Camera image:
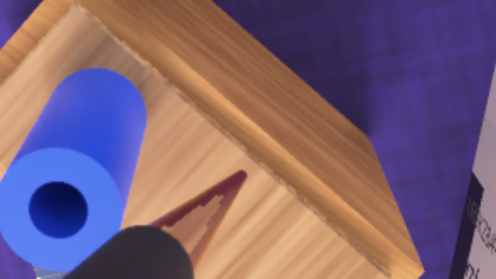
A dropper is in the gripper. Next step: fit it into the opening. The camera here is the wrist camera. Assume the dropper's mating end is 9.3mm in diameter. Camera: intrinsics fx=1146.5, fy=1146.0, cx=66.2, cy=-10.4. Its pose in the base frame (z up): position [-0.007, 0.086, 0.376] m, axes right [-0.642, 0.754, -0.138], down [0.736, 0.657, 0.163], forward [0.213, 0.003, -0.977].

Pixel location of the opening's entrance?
x=58, y=210
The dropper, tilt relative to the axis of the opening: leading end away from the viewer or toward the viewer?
Away
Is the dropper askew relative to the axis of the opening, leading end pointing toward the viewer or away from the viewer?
Away
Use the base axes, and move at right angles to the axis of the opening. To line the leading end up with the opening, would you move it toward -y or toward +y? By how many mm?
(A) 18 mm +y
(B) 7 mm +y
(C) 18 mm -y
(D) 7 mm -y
C
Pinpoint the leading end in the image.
x=241, y=175
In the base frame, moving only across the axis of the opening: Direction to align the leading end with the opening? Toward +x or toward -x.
+x
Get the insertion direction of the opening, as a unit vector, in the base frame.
[0.00, 0.00, -1.00]
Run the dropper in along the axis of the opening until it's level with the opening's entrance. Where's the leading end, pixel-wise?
x=241, y=172
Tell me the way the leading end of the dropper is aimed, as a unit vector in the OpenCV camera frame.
[0.35, -0.06, 0.94]
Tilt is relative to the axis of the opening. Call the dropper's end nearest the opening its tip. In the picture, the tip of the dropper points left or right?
right
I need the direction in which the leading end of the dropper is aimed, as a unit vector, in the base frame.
[-0.07, 0.23, -0.97]
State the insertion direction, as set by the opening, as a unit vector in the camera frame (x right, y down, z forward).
[0.14, -0.16, 0.98]
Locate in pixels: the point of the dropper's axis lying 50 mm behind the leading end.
x=155, y=264
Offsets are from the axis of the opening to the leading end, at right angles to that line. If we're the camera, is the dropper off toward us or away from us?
toward us
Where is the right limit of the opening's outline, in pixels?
x=87, y=216
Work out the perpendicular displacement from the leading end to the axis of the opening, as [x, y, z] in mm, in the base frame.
[25.4, -17.6, 0.0]
